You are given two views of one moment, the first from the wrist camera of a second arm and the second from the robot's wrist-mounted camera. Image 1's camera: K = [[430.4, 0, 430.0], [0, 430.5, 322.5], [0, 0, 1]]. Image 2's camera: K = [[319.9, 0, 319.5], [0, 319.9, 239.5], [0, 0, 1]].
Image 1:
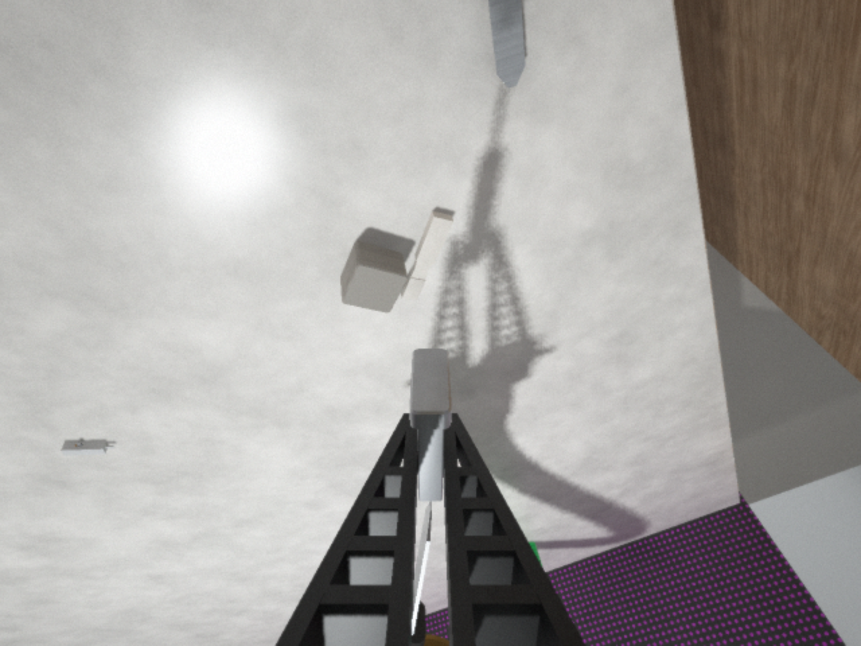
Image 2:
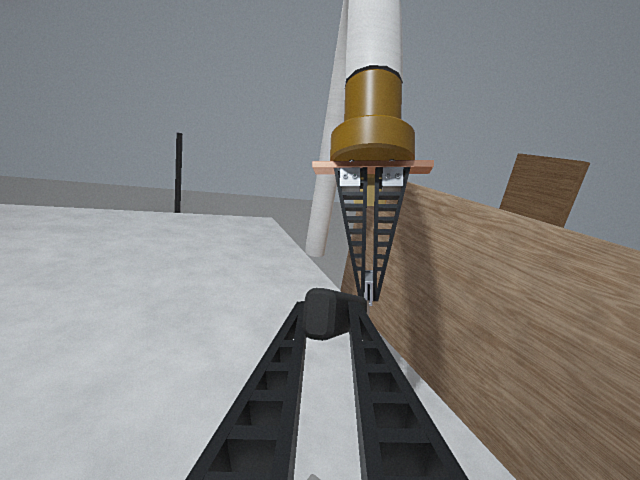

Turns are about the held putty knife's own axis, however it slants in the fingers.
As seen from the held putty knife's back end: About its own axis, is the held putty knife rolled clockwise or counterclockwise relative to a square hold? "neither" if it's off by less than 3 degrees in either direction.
Clockwise
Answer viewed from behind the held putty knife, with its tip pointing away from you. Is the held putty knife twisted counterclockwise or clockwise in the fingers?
Clockwise
